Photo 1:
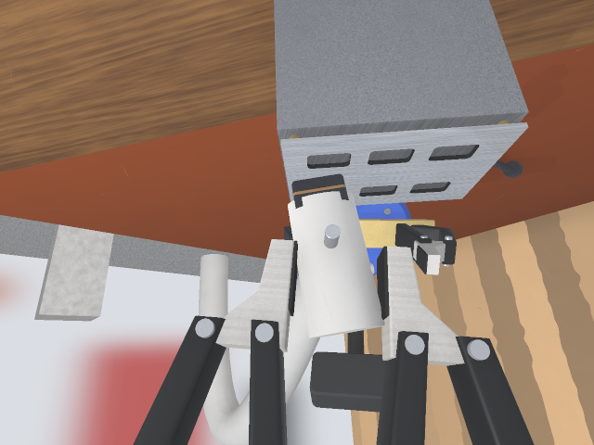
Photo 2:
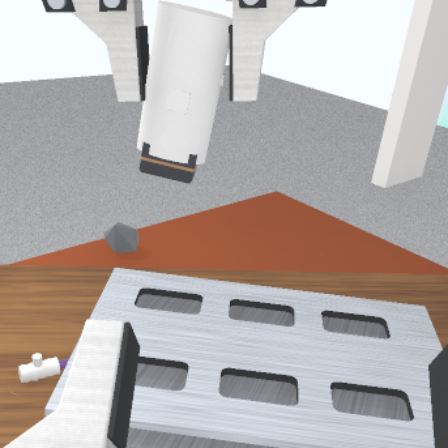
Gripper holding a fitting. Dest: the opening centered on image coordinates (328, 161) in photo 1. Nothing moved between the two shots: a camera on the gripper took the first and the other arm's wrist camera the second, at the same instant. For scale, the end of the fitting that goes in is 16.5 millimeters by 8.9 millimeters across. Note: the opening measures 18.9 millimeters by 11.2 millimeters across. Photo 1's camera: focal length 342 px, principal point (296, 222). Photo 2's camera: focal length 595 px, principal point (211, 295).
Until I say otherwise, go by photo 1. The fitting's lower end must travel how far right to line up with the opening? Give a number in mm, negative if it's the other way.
5
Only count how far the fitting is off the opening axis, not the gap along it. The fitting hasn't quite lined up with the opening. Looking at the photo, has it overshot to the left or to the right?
It has overshot to the left.
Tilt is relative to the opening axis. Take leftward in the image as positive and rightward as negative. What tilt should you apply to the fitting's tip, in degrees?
-7°
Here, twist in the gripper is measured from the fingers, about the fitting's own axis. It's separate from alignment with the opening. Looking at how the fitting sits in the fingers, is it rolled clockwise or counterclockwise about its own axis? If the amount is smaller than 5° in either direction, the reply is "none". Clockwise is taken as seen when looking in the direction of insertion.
none
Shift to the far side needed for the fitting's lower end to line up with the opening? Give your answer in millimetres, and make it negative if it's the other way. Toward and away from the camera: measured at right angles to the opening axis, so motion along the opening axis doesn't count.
31
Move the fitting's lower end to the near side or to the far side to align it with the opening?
Far side
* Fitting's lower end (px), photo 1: (316, 183)
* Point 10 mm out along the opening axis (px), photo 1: (330, 181)
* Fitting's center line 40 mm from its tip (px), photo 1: (342, 307)
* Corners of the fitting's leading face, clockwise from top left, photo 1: (292, 181), (341, 173), (339, 185), (293, 193)
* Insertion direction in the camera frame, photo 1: [-0.04, -0.93, 0.36]
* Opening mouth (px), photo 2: (169, 300)
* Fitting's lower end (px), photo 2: (167, 173)
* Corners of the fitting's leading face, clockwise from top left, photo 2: (145, 163), (193, 175), (190, 184), (139, 171)
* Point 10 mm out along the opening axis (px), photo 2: (171, 270)
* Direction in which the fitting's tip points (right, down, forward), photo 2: [-0.21, 0.83, 0.51]
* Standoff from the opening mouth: 27 mm
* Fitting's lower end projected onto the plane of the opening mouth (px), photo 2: (163, 250)
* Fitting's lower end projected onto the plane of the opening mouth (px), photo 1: (312, 116)
